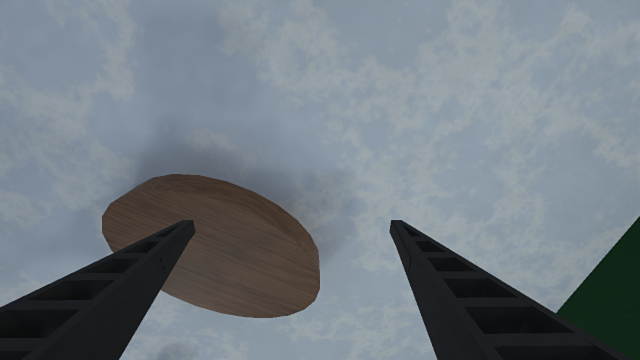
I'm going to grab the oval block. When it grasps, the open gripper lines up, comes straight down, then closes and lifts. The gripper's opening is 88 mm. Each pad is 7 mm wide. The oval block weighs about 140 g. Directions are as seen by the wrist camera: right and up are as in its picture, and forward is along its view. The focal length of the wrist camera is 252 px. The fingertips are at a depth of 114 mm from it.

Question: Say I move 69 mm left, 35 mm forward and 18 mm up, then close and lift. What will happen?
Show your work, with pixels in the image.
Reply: Open fingertips: [106, 183] and [257, 184]
Their height above the table: 14 mm
Way in: clear.
The fingers overlap it by 10 mm from their tips.
They only catch its edge, so the first finger pushes it aside.
Answer: A finger catches its edge, and pushes it aside.

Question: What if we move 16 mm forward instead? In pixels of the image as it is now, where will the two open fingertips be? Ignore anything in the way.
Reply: [210, 220] and [382, 220]
